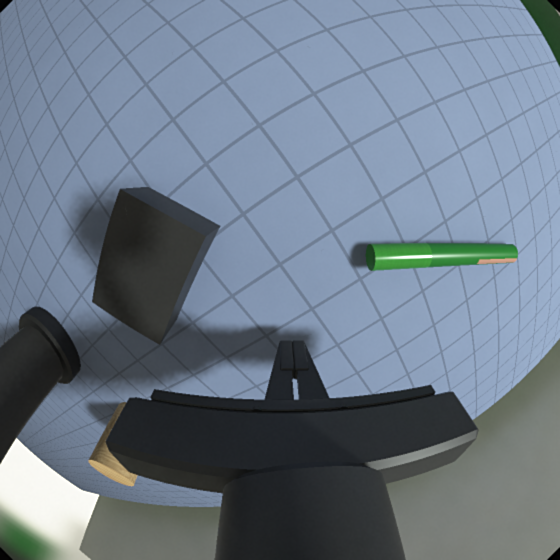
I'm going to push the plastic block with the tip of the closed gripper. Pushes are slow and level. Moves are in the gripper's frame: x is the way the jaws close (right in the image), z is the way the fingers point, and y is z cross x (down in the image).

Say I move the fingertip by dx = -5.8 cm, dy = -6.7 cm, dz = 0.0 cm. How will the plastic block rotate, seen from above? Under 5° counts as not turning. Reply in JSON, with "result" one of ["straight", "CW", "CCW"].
{"result": "CCW"}

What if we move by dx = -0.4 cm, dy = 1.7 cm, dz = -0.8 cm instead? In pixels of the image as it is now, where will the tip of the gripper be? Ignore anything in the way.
[284, 374]

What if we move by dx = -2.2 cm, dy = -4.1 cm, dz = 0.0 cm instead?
[253, 282]

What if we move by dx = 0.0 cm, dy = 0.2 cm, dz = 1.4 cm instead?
[290, 334]

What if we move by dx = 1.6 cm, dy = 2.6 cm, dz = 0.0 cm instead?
[314, 375]

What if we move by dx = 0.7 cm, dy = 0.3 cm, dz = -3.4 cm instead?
[308, 389]

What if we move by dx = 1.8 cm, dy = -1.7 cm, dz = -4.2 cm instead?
[340, 370]
